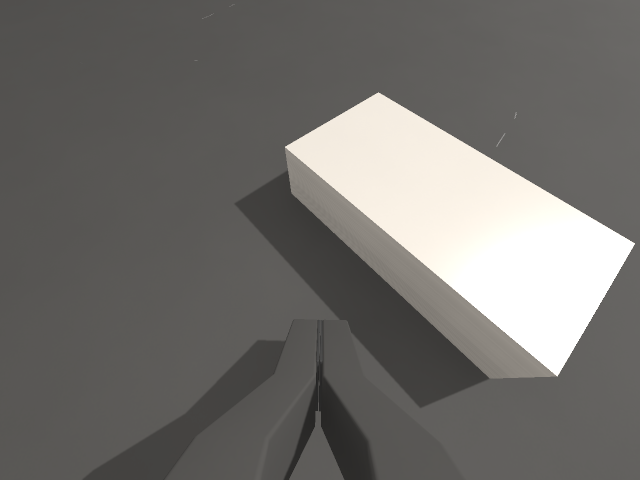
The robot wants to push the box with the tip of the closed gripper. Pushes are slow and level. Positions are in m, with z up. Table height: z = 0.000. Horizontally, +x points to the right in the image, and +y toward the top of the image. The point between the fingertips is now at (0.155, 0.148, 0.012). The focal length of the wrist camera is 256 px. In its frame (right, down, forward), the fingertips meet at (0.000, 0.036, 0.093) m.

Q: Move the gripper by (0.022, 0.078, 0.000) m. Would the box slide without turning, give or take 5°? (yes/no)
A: no

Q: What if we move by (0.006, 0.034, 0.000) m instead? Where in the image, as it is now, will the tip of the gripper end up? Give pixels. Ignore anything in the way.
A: (332, 256)
